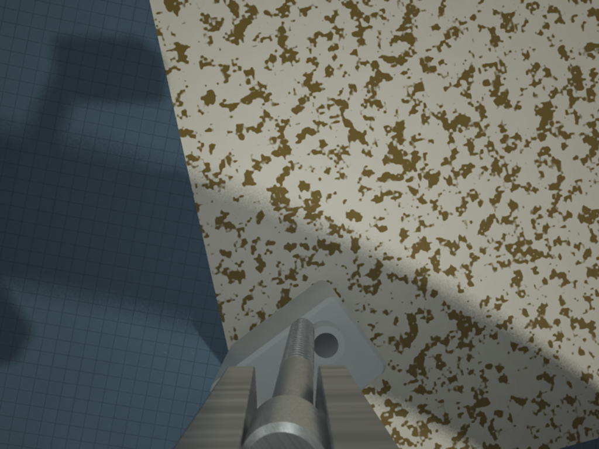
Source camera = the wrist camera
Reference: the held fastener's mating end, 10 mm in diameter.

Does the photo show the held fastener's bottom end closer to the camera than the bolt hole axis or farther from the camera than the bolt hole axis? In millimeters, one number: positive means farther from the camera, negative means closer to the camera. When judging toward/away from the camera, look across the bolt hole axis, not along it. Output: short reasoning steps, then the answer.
Tip at x=302, y=329, bolt hole at x=325, y=345
Gap along the axis ≈ 8.1 mm
Pushed straight in, it lands at x=301, y=322
Its miss has a component of 28.0 px closer to the camera
Scale that way ≈ 2.3 px/mm
Offset = 28.0 / 2.3 = 12.2 mm
=> -12.2
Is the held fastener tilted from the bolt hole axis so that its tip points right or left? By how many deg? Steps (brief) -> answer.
Tip at x=302, y=329
50 mm back along its center line: x=291, y=407
If it were straight, that would be at x=313, y=410
The difference has a component of 21.1 px left
At about 4.47 px/mm, that's 21.1 / 4.47 = 4.7 mm
Its back end leans asin(4.7 / 50) = 5° that way, so its tip points right
=> 5° right
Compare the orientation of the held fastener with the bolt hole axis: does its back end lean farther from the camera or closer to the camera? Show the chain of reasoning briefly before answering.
Tip at x=302, y=329
50 mm back along its center line: x=291, y=407
If it were straight, that would be at x=313, y=410
The difference has a component of 7.4 px closer to the camera
At about 4.42 px/mm, that's 7.4 / 4.42 = 1.7 mm
Its back end leans asin(1.7 / 50) = 2° that way, so its tip points farther from the camera
=> closer
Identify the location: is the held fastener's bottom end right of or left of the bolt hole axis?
left
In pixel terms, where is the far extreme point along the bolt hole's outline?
x=328, y=357
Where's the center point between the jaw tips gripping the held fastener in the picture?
x=286, y=386
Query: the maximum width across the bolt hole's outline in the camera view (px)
25
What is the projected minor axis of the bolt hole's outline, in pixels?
25
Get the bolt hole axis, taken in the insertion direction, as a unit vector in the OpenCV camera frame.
[-0.04, 0.00, 1.00]
